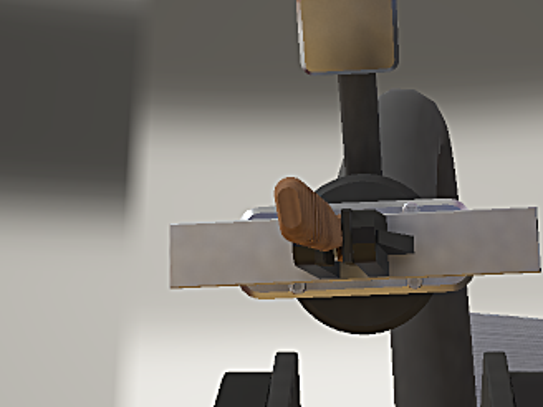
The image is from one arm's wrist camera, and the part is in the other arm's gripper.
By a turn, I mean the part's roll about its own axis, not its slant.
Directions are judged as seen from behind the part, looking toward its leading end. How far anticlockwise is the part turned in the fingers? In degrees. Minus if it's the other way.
-9
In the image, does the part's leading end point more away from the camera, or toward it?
Toward
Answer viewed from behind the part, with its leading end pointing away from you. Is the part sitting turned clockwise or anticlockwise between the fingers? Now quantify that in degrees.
Clockwise, 9°
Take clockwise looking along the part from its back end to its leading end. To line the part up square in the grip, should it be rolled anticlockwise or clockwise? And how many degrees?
Anticlockwise, 9°
